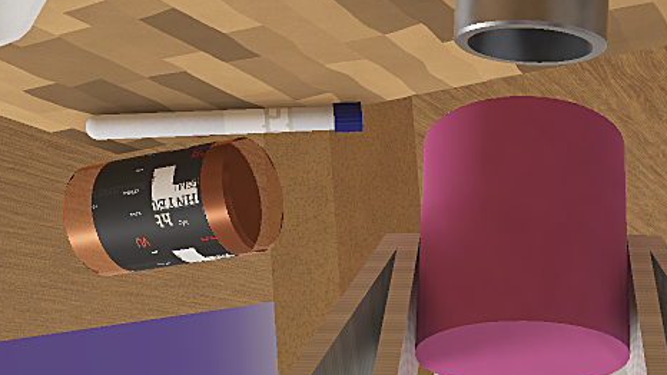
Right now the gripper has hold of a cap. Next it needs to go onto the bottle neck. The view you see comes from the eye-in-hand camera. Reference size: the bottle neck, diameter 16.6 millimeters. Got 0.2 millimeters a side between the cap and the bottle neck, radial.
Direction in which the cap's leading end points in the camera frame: [0.01, -0.93, 0.37]
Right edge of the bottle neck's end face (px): (606, 49)
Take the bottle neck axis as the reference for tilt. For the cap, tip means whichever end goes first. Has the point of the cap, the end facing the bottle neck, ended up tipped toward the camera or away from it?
Away from it
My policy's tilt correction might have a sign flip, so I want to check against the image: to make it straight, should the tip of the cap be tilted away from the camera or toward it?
The tip should be tilted toward the camera.
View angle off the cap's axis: 62°
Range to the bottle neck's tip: 12.7 cm
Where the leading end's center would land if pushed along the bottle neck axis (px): (529, 46)
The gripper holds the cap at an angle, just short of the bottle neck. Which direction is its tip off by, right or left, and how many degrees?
Left, 2 degrees
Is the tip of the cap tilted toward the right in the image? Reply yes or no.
no
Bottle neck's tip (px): (529, 46)
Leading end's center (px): (524, 146)
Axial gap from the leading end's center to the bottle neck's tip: 10.9 mm
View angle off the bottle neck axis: 75°
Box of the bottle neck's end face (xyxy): [453, 23, 606, 65]
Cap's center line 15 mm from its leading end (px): (523, 275)
